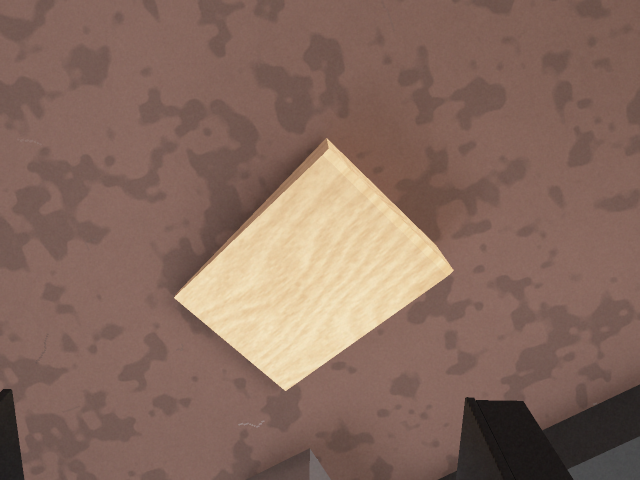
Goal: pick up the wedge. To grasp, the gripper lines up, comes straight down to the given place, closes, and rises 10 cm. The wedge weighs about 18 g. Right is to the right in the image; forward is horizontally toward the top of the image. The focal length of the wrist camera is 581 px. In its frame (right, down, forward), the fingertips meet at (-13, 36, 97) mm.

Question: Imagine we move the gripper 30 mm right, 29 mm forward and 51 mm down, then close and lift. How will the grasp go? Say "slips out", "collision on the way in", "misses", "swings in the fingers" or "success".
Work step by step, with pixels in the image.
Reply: Open fingertips: (231, 207) and (537, 215)
Their height above the table: 17 mm
Way in: clear.
The fingers overlap it by 4 mm from their tips.
They meet a corner or a slope.
That's too steep for friction to hold.
Answer: slips out

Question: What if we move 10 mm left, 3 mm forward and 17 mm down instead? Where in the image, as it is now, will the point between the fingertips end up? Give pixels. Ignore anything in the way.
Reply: (196, 382)

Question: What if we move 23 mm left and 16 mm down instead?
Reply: (131, 401)

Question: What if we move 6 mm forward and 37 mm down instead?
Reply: (259, 324)

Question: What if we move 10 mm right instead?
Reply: (304, 452)

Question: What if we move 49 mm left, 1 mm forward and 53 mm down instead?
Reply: (71, 319)
